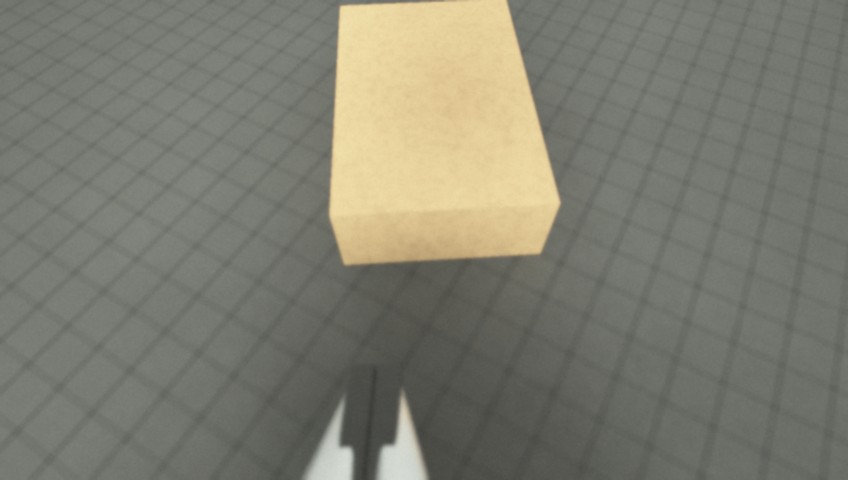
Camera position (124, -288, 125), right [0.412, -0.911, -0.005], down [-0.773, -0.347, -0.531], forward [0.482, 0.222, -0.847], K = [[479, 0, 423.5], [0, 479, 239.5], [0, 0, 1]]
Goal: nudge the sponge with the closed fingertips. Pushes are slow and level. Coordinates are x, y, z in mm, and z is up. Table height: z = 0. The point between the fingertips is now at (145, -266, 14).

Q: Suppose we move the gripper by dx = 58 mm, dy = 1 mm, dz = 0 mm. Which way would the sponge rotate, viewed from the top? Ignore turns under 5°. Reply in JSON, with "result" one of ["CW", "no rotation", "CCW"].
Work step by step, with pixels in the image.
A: The push goes from (378, 391) to (468, 204).
In the image, it goes mostly up.
The center of mass is at (432, 119).
The push's line passes right of the center of mass.
Pushing up, right of the center of mass, turns it counterclockwise.
Answer: {"result": "CCW"}

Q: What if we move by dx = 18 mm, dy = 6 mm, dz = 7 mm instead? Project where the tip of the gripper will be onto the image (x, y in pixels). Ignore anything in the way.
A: (388, 302)

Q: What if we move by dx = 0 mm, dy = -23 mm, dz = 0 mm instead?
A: (473, 435)
